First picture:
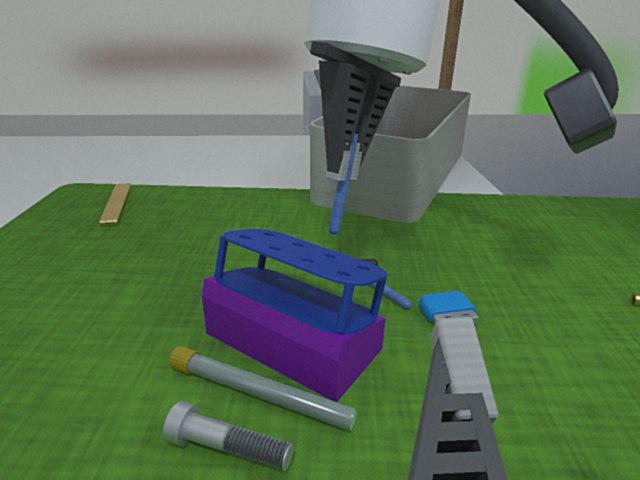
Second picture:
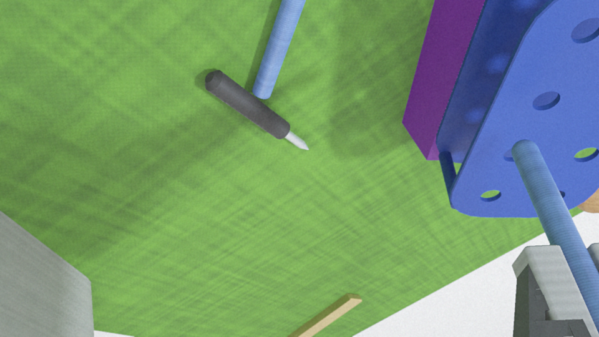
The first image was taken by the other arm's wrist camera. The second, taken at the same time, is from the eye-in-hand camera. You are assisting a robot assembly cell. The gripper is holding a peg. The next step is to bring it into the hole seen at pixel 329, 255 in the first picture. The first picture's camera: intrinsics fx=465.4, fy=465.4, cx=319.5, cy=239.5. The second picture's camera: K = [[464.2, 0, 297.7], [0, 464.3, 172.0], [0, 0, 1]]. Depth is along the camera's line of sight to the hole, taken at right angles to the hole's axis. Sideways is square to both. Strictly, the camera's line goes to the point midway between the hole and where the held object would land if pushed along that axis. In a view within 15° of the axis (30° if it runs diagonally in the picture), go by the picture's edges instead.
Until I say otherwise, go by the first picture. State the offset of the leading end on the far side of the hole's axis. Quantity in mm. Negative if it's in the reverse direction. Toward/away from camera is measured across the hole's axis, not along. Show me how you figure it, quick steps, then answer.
The first picture: leading end at (333, 234), hole at (329, 255)
The second picture: leading end at (520, 142), hole at (546, 101)
Let g be the gap along the axis, d the offset away from the first picture's camera, and s the offset to the right in the first picture
s ≈ -0.4 mm
In the first picture it looks 13.0 mm out along the axis: 0.97 g + 0.24 d = 13.0
In the second picture it looks -9.7 mm across the axis (right is positive): -0.98 d + 0.17 s = -9.7
Solving: g = 11.0 mm, d = 9.8 mm
Answer: 9.8
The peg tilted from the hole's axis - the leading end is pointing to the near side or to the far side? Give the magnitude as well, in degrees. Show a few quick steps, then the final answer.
If it were straight, the peg would be seen about 79° from end-on
It's seen about 77° from end-on
Its back end leans 79 - 77 = 2° to the near side, so its leading end points to the far side
Answer: far side, 2°
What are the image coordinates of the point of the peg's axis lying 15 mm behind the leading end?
(337, 209)
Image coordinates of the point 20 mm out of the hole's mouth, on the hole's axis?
(336, 222)
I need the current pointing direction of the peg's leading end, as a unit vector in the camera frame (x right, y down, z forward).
[-0.18, 0.95, 0.25]
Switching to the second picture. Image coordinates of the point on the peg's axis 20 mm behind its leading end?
(548, 203)
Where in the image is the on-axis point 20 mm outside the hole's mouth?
(572, 156)
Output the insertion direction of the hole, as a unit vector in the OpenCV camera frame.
[0.00, -0.78, 0.62]
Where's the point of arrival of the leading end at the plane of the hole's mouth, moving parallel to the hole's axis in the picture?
(509, 114)
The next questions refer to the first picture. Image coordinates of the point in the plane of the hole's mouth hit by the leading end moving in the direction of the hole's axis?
(329, 251)
